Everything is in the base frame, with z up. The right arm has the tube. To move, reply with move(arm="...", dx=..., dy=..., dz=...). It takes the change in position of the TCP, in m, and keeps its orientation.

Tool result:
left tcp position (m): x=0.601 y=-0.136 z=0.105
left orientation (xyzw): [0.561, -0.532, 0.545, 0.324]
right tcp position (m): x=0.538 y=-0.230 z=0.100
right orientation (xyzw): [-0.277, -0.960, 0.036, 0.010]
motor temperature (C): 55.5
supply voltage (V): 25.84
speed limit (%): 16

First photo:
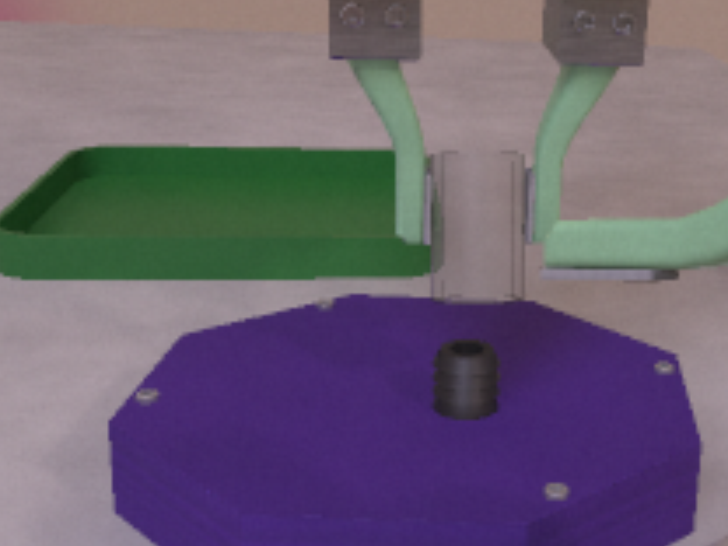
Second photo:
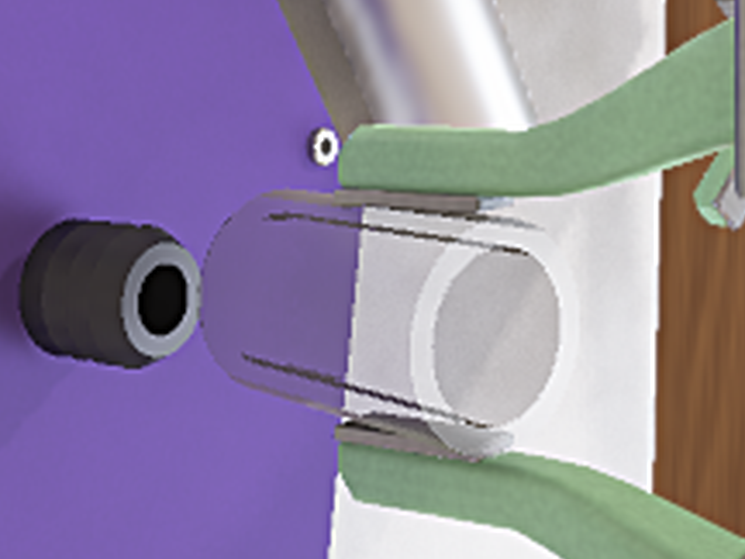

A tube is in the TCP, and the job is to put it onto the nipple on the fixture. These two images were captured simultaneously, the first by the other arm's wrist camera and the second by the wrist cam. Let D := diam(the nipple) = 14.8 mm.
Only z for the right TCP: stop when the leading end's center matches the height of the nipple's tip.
move(arm="right", dx=0.000, dy=0.000, dz=-0.012)
